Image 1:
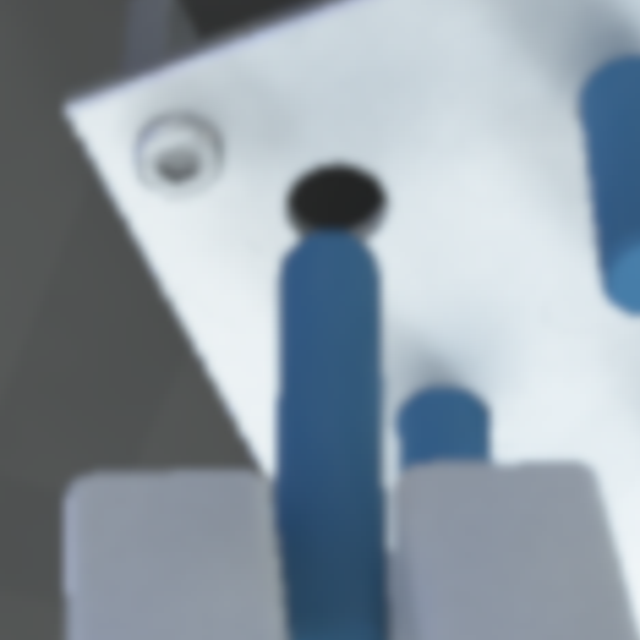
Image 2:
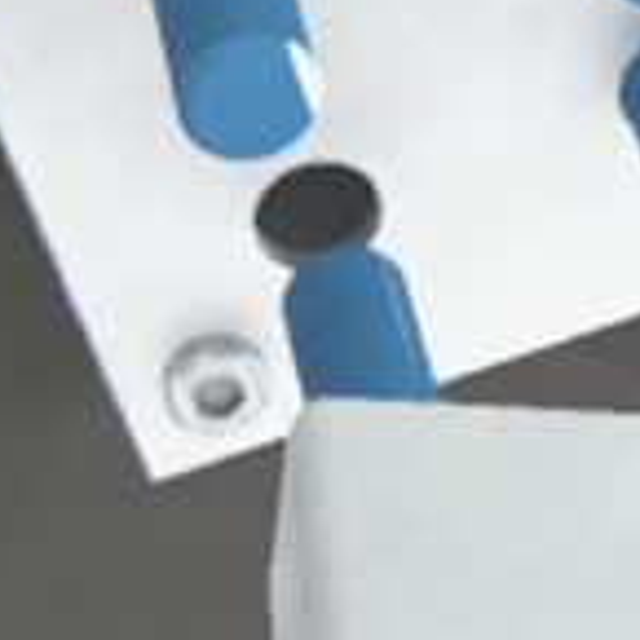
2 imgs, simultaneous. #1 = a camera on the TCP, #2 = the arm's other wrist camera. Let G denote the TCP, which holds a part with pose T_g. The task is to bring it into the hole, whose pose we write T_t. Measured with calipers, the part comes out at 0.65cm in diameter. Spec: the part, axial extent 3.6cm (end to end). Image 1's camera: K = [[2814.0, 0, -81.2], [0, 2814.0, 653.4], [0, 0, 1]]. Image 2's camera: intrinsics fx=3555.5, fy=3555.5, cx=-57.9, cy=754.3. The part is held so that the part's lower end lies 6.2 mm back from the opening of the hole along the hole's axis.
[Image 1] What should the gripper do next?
It's lined up and straight, so push it straight in.
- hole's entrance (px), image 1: (336, 206)
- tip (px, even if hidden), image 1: (329, 268)
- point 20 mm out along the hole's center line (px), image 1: (337, 402)
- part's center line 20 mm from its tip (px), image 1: (329, 474)
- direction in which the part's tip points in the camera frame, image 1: [0.10, -0.69, 0.72]
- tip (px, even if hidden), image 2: (342, 293)
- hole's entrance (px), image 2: (317, 217)
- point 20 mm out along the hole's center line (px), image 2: (380, 452)
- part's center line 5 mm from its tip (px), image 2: (358, 351)
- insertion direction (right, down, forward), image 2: [-0.07, -0.67, 0.74]
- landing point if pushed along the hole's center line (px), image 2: (324, 224)
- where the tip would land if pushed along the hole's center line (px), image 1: (329, 211)
